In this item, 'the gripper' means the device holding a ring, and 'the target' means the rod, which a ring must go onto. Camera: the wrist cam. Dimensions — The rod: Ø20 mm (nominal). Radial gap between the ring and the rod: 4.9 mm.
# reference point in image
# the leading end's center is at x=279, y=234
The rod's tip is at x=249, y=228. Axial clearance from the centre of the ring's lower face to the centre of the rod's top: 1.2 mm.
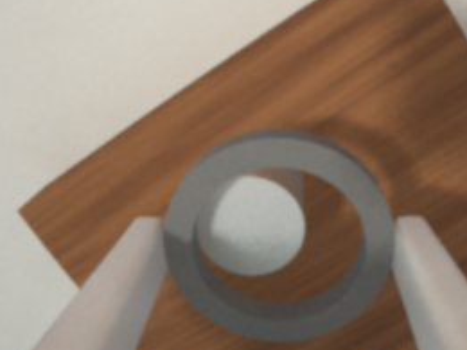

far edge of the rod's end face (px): x=244, y=274
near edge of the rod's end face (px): x=254, y=177
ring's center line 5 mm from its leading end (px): x=278, y=247
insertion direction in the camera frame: [-0.01, -0.18, 0.98]
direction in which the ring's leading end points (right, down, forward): [-0.01, -0.19, 0.98]
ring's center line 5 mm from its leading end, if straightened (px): x=278, y=246
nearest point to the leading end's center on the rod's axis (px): x=248, y=230
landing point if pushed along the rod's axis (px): x=279, y=231
